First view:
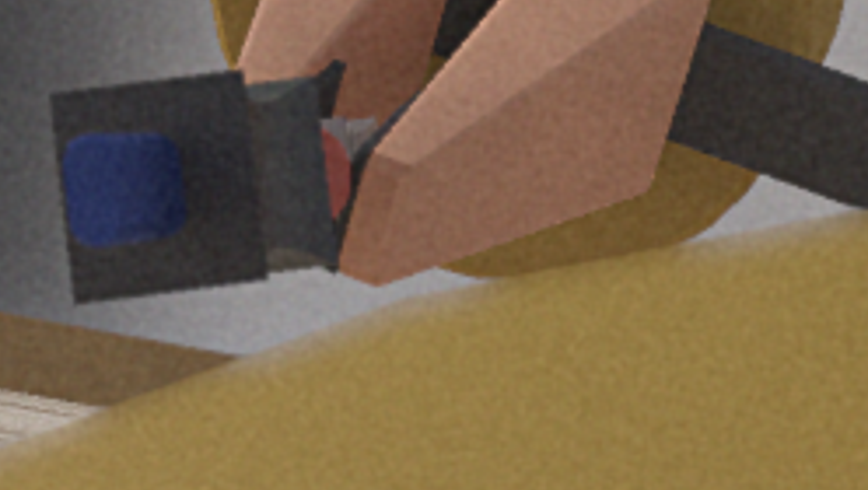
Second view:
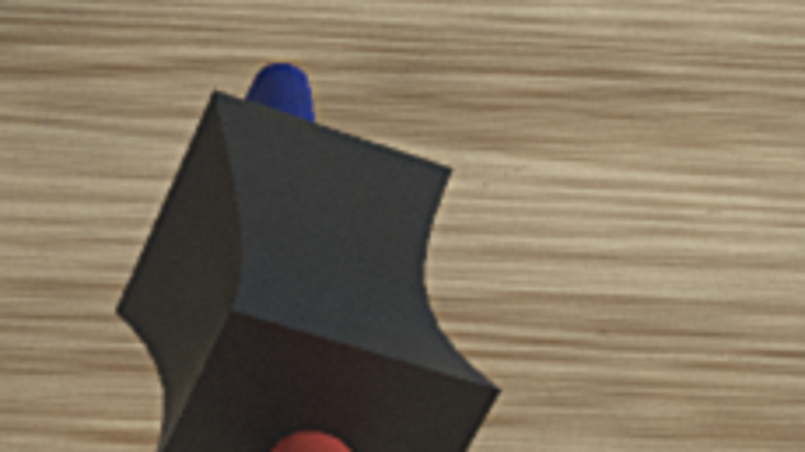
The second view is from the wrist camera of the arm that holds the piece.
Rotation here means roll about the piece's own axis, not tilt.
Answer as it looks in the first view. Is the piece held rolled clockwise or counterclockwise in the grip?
counterclockwise

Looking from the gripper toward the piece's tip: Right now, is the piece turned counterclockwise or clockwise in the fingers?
clockwise

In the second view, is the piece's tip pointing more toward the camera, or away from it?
away

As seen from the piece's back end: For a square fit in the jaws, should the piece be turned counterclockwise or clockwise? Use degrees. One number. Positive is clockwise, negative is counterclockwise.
-27

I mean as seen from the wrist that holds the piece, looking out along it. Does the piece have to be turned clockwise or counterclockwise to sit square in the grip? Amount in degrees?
counterclockwise, 27 deg

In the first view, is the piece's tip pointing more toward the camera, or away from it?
toward
